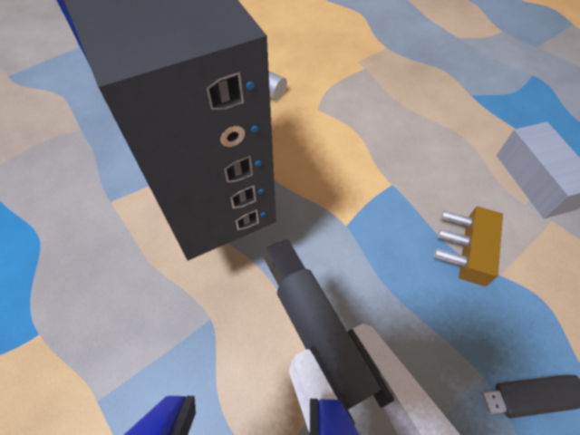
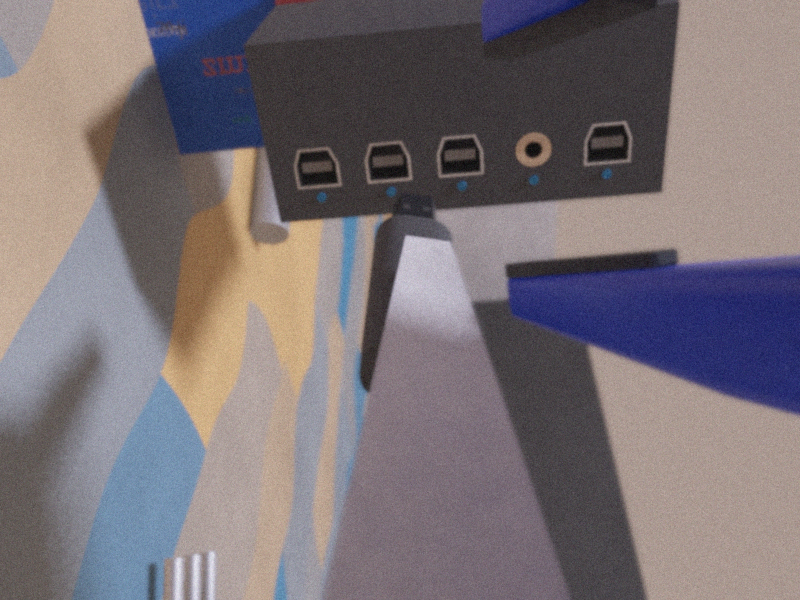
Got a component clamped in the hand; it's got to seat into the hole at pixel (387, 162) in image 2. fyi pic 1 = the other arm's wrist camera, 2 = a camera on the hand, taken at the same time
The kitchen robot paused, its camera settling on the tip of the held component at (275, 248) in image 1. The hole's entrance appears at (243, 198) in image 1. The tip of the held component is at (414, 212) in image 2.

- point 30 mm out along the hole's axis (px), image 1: (281, 267)
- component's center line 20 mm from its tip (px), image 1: (306, 304)
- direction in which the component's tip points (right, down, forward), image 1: [-0.46, -0.76, 0.47]
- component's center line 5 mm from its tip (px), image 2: (413, 224)
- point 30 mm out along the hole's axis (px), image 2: (380, 225)
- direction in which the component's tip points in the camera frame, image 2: [0.03, -0.55, 0.84]
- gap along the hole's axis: 26.0 mm
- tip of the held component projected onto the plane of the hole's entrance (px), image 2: (415, 158)
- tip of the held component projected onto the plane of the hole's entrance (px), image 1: (241, 188)
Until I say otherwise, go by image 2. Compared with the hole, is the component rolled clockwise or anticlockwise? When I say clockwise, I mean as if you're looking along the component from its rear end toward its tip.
clockwise
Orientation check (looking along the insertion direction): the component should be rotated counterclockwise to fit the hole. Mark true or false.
True
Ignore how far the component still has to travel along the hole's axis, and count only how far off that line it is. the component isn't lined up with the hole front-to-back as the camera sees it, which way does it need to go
back, away from the camera
